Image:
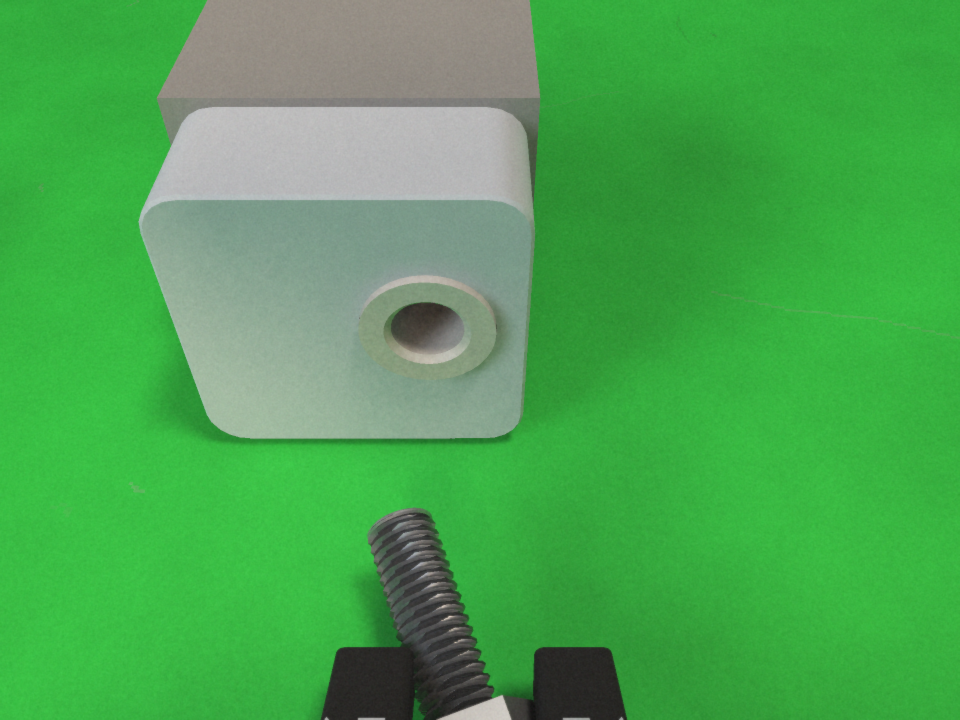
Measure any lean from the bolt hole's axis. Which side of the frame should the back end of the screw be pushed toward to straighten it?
Left

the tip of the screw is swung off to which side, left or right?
left

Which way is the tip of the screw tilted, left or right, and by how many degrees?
Left, 20.3 degrees

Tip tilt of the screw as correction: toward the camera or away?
As correction, the tip should be tilted 4.7° away from the camera.

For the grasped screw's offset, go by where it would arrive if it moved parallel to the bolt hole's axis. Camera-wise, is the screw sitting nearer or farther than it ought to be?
farther

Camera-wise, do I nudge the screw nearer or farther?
nearer

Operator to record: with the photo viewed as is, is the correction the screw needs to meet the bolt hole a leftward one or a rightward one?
Rightward
